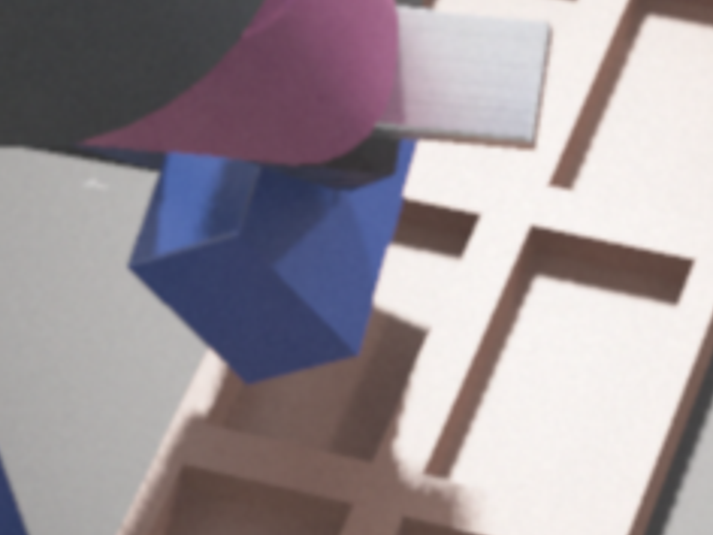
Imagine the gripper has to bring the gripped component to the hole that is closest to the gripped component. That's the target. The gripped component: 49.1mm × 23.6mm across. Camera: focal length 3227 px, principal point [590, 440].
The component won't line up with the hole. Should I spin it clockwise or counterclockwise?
Spin it 8° clockwise.
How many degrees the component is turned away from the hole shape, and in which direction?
8° counterclockwise
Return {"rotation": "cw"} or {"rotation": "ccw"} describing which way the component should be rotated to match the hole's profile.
{"rotation": "cw"}
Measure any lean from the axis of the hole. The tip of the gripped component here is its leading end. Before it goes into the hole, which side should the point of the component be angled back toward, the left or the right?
It should be angled back toward the left.
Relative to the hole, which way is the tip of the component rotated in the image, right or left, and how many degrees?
Right, 27 degrees
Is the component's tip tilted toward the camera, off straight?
Yes.
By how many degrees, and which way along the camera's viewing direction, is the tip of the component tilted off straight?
12° toward the camera
